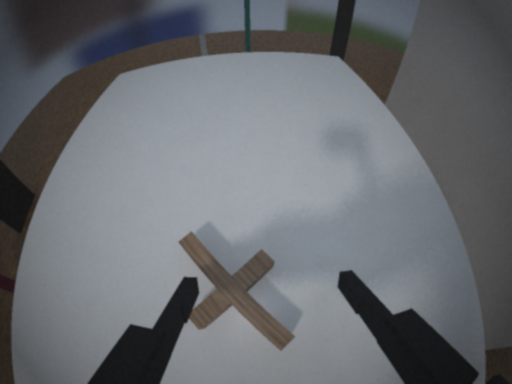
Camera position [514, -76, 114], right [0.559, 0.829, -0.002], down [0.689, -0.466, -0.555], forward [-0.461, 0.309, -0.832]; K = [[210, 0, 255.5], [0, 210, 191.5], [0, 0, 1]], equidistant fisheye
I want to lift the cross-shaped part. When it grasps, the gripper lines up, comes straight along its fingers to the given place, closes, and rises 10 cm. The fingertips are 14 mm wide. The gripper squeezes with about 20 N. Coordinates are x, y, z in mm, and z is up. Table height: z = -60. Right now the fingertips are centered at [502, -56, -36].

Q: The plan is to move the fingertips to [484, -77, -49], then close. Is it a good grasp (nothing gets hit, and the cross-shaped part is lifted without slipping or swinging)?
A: Yes
